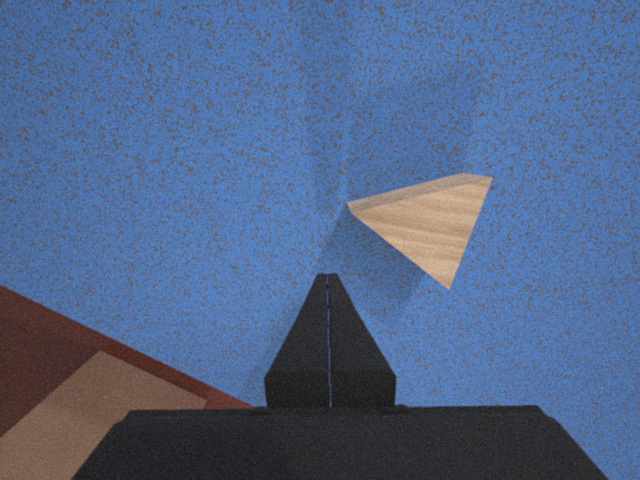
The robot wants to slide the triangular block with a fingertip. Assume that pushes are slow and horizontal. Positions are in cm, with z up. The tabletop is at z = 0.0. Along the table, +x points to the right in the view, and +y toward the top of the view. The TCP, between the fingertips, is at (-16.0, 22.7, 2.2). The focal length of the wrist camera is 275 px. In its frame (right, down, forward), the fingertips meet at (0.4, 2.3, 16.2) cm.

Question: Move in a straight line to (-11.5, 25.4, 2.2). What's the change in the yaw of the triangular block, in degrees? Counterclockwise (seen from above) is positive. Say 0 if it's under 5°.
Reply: 0
